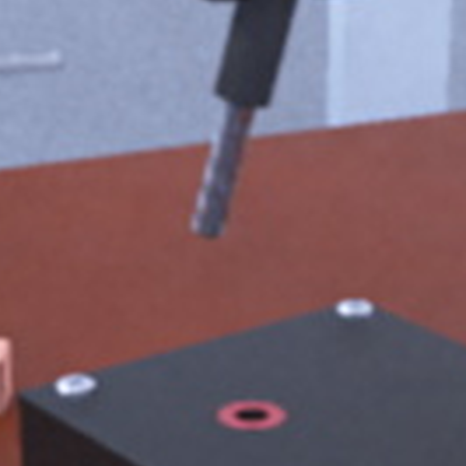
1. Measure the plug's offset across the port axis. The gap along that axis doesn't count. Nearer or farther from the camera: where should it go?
nearer
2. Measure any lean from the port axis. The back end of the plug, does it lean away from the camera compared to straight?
No
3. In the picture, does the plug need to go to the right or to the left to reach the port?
It needs to go to the right.
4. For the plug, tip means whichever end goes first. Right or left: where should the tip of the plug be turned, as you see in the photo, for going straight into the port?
right
